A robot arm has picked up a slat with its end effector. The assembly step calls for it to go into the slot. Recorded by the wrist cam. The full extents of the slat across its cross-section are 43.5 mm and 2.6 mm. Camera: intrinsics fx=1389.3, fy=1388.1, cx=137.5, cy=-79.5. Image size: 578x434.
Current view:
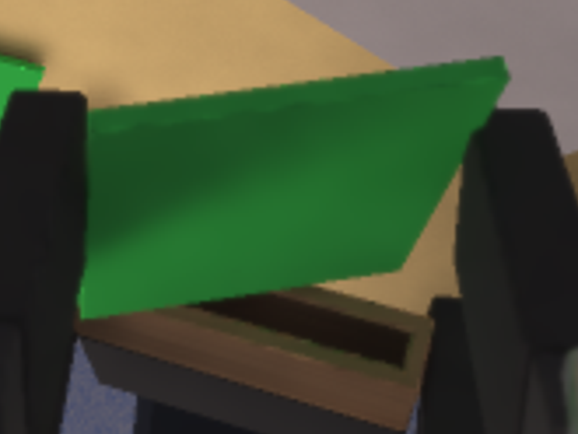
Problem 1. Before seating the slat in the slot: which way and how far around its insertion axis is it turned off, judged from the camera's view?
counterclockwise 28°
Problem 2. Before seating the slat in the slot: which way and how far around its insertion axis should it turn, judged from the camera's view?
clockwise 28°
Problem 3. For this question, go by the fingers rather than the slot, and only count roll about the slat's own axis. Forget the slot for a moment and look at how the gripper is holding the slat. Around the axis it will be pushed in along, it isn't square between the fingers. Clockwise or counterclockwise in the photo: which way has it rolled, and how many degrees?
counterclockwise, 14 degrees
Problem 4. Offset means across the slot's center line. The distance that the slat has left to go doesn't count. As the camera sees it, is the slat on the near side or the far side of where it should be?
the far side
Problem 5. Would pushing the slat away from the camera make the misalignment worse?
Yes
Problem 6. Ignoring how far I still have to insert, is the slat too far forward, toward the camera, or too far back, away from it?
It's too far back.
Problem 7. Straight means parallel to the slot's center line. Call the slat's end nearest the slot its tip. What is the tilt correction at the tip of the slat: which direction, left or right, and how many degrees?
Right, 8°
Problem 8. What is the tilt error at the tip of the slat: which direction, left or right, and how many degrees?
Left, 8°
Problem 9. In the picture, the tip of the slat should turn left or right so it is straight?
right
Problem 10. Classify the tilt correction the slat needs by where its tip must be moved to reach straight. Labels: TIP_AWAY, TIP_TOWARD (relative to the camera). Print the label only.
TIP_AWAY
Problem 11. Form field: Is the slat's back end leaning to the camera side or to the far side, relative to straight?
The back end leans 2° to the far side.
